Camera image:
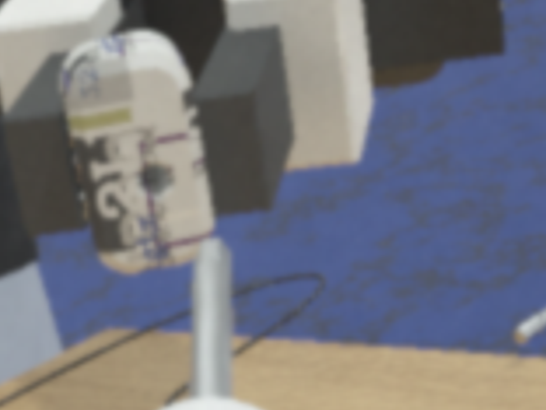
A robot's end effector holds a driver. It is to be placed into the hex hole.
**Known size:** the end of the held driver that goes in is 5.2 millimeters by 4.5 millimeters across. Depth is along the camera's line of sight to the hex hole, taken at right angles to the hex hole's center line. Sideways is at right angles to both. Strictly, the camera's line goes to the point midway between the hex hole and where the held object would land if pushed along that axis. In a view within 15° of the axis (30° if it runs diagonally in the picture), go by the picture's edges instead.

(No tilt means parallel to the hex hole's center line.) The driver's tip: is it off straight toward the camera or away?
Away, by 3°.
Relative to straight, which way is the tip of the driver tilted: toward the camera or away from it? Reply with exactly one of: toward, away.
away
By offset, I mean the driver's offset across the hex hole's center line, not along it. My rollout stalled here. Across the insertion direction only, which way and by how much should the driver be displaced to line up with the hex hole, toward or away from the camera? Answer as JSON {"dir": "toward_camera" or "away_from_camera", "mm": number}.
{"dir": "away_from_camera", "mm": 1.9}
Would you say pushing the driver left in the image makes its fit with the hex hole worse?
No
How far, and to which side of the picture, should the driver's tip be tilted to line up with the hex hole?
7° to the left
